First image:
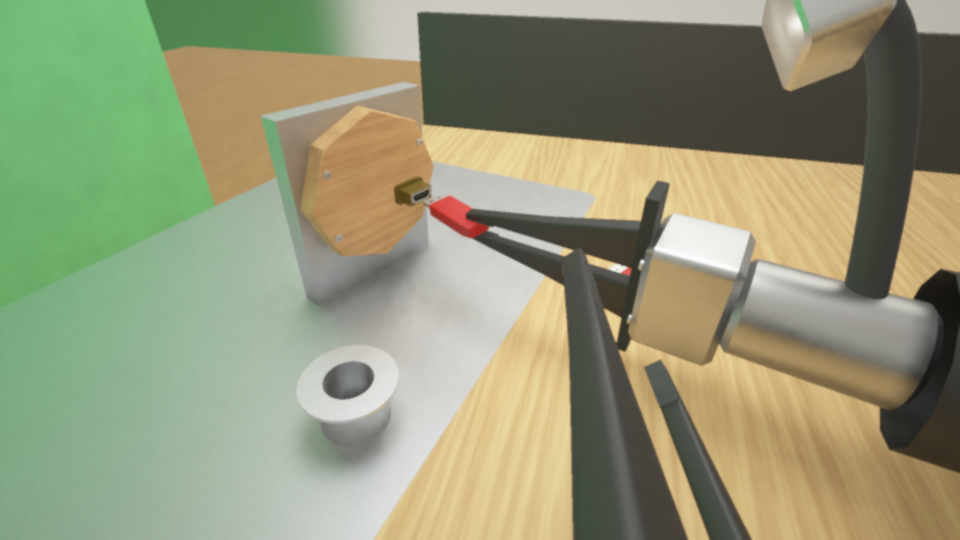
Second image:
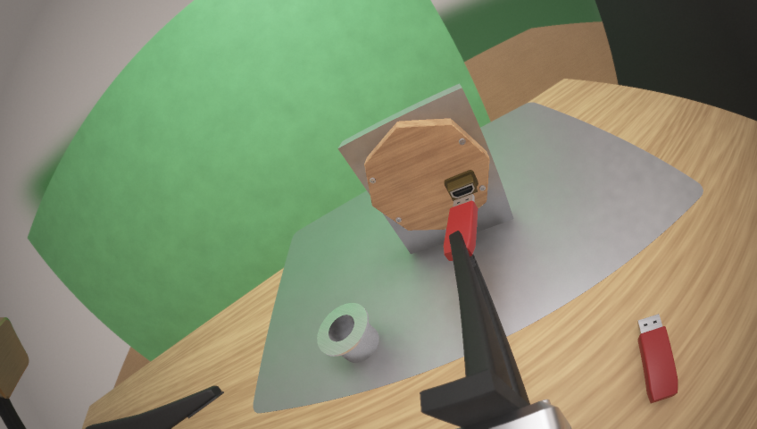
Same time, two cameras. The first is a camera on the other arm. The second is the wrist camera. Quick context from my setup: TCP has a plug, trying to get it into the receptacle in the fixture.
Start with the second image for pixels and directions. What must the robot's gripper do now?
Swing the plug's back end 10.4° right and 2.4° closer to the camera, pivoting on its tip. Roll it 6.0° clockwise, as seen from its back end. Then slide it straight in.
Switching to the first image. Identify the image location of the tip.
[432, 199]
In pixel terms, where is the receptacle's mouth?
[421, 195]
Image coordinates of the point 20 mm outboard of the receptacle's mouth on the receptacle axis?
[444, 205]
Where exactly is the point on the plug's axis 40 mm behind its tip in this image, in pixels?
[471, 224]
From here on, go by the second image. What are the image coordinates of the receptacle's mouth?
[463, 191]
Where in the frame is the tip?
[464, 199]
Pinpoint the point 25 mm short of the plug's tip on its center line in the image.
[461, 226]
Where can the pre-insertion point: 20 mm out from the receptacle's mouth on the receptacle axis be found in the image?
[466, 209]
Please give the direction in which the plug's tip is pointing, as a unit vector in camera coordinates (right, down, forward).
[0.29, -0.66, 0.69]
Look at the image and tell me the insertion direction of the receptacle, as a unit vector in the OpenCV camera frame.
[0.13, -0.61, 0.78]
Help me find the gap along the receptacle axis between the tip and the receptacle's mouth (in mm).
9 mm
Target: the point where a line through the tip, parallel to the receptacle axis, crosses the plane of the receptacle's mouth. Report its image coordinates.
[463, 191]
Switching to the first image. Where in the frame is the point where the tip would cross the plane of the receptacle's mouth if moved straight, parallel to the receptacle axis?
[421, 195]
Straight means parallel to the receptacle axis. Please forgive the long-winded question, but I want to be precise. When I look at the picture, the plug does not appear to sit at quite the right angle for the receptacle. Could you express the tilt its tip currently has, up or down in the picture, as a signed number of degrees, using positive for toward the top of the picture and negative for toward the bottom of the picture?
+6.3°
